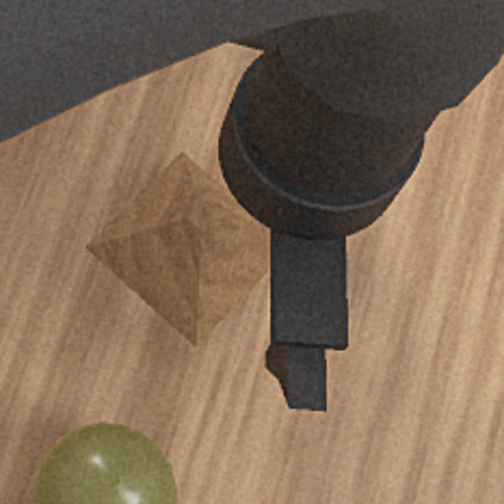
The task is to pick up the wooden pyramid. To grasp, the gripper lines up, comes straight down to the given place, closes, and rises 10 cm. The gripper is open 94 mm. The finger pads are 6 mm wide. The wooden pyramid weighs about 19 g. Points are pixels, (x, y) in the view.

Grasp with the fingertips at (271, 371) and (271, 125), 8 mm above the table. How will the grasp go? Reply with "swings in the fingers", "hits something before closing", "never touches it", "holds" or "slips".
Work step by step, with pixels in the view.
Way in: clear.
The fingers overlap it by 2 mm from their tips.
They meet a corner or a slope.
That's too steep for friction to hold.
Answer: slips
